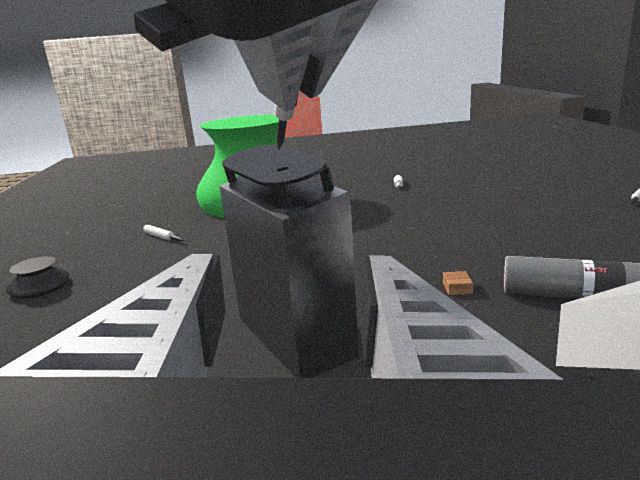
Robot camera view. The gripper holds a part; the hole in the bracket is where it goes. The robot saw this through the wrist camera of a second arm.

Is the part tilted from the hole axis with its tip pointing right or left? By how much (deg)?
left, 16 degrees

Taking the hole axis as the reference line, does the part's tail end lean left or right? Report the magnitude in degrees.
right, 16 degrees

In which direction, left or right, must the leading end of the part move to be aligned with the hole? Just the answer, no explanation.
left

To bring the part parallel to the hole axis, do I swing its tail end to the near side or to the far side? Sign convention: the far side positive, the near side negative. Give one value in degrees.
+30

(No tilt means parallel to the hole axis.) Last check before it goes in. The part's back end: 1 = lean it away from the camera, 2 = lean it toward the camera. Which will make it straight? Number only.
1
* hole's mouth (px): (282, 169)
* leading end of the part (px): (279, 149)
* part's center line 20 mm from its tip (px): (283, 114)
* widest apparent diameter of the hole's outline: 12 px
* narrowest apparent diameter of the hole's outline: 4 px
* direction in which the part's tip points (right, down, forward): [-0.16, 0.60, 0.78]
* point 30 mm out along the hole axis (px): (265, 105)
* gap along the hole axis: 9.4 mm
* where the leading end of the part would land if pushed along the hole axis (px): (283, 168)
